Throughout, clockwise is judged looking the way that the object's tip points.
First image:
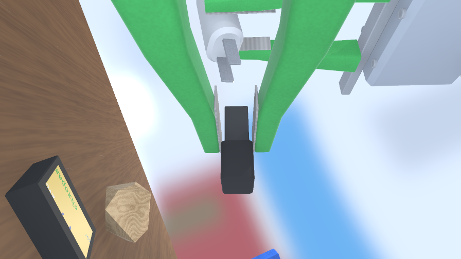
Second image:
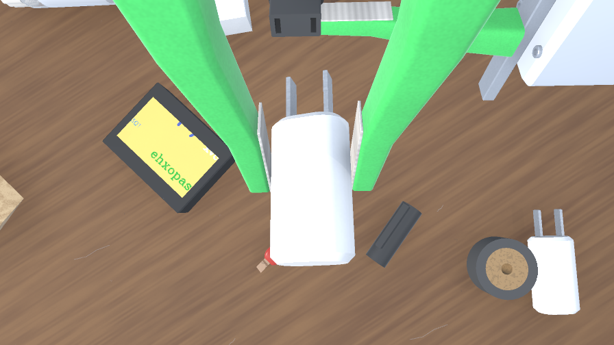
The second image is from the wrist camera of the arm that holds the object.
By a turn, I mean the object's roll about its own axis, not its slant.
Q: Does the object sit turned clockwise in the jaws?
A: no
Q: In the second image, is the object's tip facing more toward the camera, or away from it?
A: away
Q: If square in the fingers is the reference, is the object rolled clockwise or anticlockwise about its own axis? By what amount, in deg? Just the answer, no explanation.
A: anticlockwise, 17°
